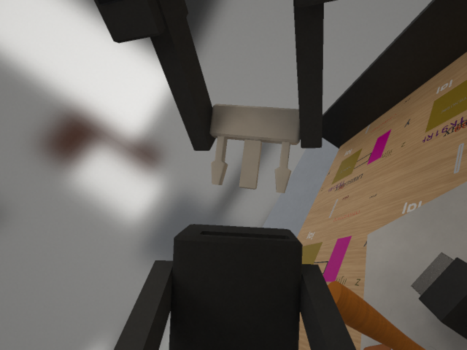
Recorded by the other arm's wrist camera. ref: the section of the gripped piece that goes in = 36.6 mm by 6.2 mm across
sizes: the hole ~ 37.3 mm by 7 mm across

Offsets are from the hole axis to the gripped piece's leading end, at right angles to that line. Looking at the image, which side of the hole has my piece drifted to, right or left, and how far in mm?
Right, 0.7 mm
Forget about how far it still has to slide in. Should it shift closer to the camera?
Yes
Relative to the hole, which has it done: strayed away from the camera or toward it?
away
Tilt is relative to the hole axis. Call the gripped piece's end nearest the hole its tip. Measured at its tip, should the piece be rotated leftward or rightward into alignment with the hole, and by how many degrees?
Rightward, 4°
